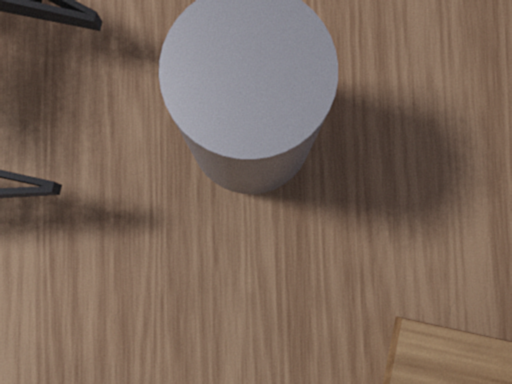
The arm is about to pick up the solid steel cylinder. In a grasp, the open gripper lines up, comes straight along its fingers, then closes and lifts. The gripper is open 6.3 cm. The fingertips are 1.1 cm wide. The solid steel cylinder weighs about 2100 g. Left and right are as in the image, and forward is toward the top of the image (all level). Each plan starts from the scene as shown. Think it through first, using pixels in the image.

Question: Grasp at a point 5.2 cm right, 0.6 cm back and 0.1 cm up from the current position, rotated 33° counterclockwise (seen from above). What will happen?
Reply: Open fingertips: (182, 44) and (240, 195)
Their height above the table: 5.5 cm
Way in: clear.
The fingers overlap it by 1.3 cm from their tips.
They meet a corner or a slope.
That's too steep for friction to hold.
Answer: It slips out of the fingers as they lift.

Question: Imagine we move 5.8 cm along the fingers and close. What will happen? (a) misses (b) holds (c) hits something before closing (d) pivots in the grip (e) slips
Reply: Open fingertips: (206, 215) and (242, 57)
Their height above the table: 5.4 cm
Way in: a finger hits the solid steel cylinder at (211, 45).
Answer: c
